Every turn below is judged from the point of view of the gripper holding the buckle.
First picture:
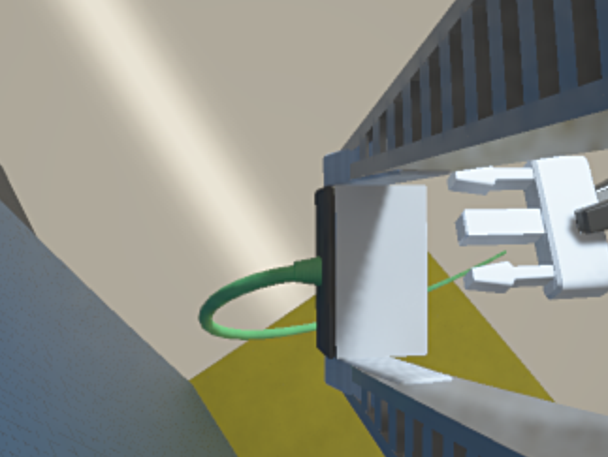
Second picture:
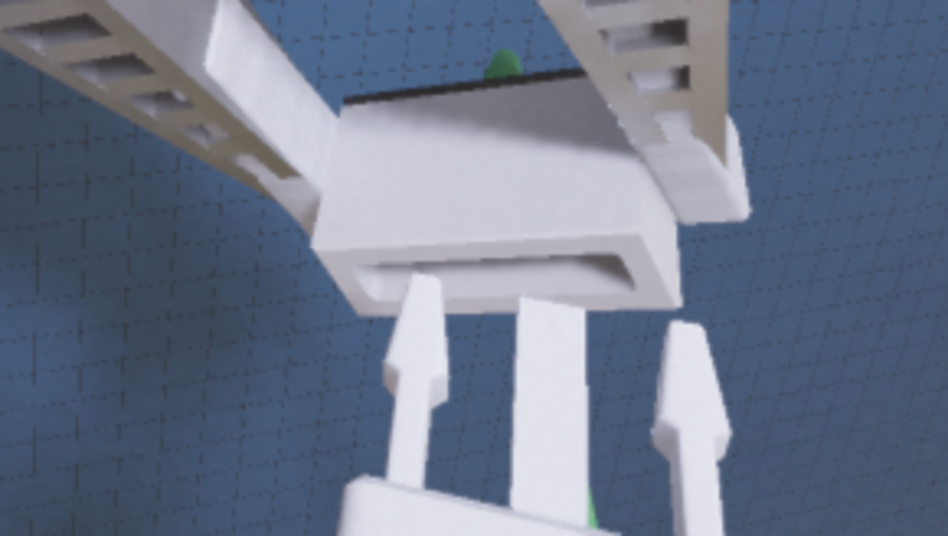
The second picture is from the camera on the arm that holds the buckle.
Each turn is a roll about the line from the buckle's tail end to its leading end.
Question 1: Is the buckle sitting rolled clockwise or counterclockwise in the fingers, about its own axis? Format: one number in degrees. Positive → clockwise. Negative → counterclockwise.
26.6

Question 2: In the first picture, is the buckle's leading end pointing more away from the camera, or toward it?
toward
